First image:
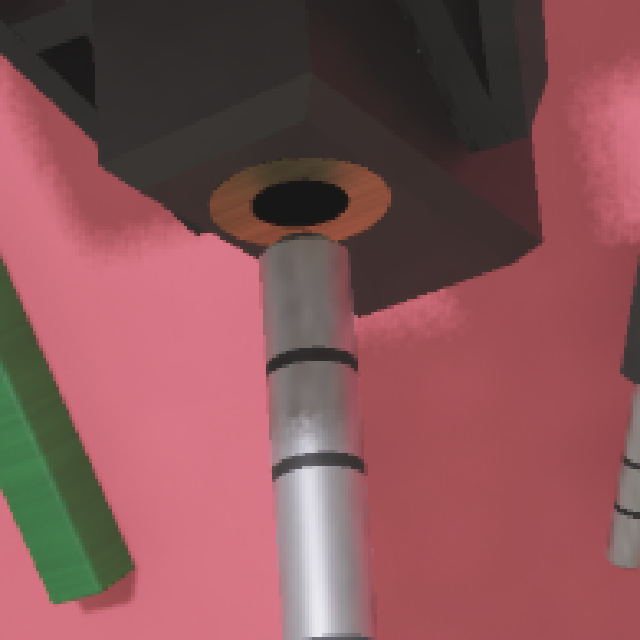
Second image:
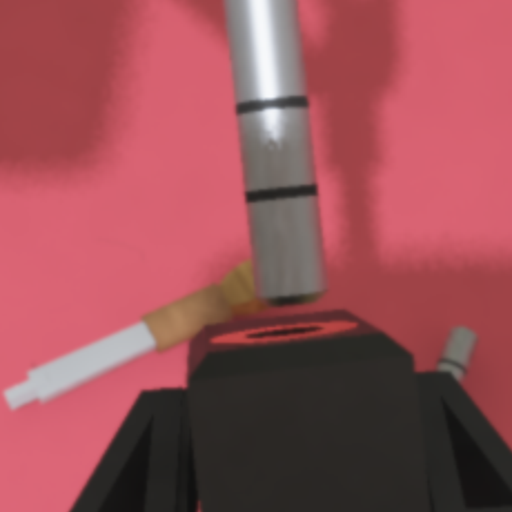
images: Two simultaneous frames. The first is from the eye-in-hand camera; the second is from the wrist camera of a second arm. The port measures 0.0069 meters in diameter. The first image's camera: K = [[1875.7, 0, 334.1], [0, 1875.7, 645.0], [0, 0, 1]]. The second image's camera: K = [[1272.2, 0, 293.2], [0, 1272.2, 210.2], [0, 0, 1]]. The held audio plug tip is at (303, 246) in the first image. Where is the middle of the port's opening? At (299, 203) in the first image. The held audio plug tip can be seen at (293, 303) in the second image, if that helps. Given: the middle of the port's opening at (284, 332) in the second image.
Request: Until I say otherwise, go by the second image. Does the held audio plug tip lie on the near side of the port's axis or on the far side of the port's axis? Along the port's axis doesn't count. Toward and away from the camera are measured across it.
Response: Far side
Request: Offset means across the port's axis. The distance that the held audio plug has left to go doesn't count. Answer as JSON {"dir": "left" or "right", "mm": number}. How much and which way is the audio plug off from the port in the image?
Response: {"dir": "right", "mm": 1}
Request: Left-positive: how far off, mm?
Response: -1 mm
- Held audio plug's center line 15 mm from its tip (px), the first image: (317, 448)
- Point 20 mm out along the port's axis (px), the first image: (318, 475)
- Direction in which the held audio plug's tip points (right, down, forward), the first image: [-0.07, -0.96, 0.26]
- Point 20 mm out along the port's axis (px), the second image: (258, 97)
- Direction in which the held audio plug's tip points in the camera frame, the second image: [0.11, 0.99, 0.00]
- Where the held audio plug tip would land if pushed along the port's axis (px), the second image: (296, 329)
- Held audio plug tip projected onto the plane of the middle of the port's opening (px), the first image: (301, 218)
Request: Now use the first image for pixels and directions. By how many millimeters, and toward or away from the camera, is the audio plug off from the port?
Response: 2 mm away from the camera.
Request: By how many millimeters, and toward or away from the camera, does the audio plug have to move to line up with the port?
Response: 2 mm toward the camera.
